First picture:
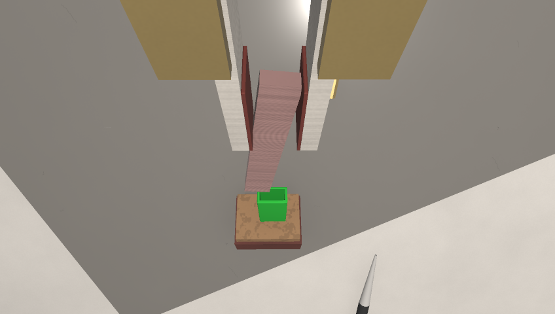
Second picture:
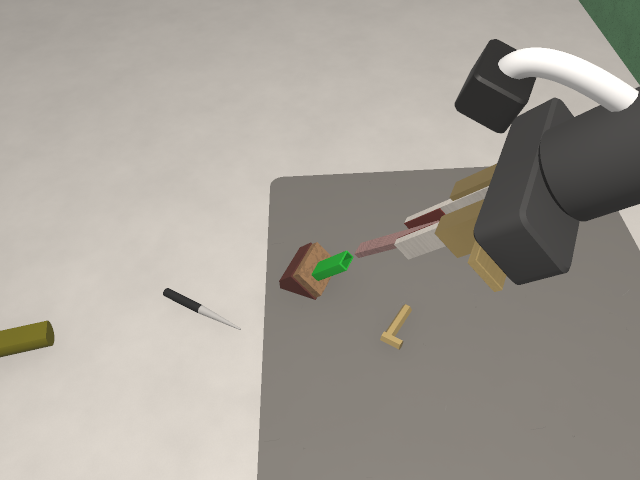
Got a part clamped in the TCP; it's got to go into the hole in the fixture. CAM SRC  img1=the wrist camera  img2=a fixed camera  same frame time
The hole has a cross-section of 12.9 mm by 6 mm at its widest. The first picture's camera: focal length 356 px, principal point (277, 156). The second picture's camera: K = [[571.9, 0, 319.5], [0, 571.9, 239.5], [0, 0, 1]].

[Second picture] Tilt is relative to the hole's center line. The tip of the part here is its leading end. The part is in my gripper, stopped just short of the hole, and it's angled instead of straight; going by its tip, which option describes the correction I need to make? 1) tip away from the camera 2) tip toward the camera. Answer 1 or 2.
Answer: 2
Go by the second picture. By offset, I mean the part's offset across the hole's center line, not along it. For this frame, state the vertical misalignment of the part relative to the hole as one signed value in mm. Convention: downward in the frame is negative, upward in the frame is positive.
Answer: +3.5 mm
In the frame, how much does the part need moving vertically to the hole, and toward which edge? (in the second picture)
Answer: 3.5 mm, toward the bottom edge
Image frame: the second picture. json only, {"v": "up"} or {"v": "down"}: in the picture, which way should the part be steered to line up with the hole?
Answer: {"v": "down"}
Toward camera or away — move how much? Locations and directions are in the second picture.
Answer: 6.2 mm toward the camera.
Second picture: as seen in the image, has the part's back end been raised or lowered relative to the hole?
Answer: it's been lowered.
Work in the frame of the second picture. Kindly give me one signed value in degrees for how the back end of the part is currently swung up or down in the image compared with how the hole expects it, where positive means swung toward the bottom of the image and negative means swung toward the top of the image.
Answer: +4°
